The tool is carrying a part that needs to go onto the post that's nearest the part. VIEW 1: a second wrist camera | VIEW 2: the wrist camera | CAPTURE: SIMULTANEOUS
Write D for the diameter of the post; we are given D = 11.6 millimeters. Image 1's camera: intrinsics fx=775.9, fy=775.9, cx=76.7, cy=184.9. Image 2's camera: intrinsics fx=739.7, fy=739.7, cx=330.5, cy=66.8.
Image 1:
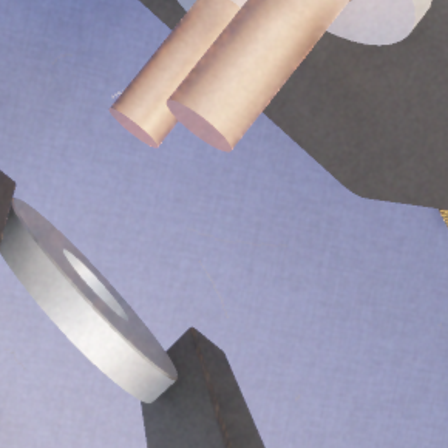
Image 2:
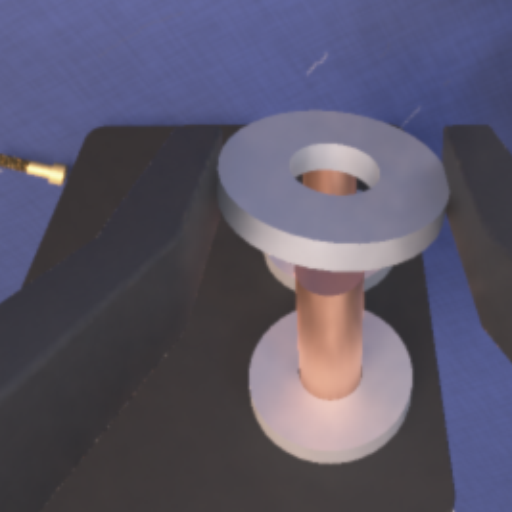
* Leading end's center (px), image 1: [95, 284]
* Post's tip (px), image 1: [198, 126]
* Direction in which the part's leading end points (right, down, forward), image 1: [0.73, -0.68, -0.04]
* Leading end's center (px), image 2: [331, 195]
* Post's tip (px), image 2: [329, 267]
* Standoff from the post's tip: 26.4 mm
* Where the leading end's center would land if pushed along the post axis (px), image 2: [332, 320]
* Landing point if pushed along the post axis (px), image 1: [223, 122]
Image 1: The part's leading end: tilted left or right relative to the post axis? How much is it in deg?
9° right
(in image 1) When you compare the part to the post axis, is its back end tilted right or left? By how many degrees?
9° left
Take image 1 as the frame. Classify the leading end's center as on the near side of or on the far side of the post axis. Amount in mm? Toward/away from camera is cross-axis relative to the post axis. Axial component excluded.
10.1 mm to the near side
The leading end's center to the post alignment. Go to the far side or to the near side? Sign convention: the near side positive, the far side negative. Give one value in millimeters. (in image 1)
-10.1
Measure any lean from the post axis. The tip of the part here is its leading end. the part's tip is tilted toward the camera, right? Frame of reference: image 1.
yes
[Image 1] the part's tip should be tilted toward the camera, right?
no
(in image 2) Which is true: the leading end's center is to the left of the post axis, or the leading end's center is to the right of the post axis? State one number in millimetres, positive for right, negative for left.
0.4
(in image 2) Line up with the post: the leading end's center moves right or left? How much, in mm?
0.4 mm left
